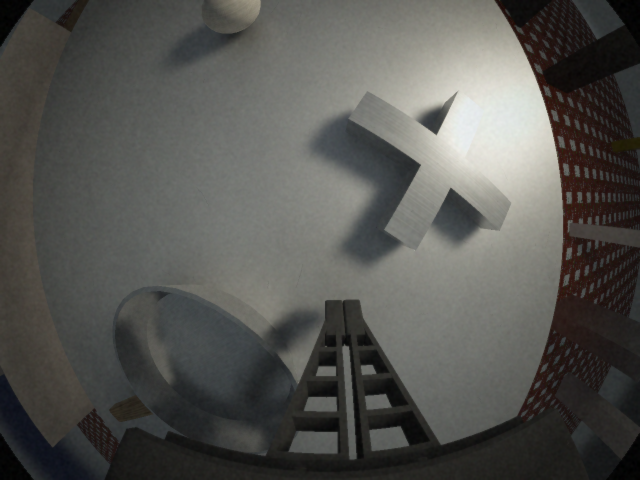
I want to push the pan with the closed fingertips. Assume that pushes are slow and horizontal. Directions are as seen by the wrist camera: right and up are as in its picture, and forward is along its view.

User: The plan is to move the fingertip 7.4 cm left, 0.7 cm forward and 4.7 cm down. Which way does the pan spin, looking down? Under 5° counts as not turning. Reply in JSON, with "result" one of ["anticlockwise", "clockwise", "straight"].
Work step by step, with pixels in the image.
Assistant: The push goes from [342, 305] to [236, 360].
In the image, it goes mostly left.
The center of mass is at [200, 375]. Projected to the push's height, it's at [196, 379].
The push's line passes through the center of mass.
Pushing left, through the center of mass, slides it with almost no turn.
Answer: {"result": "straight"}
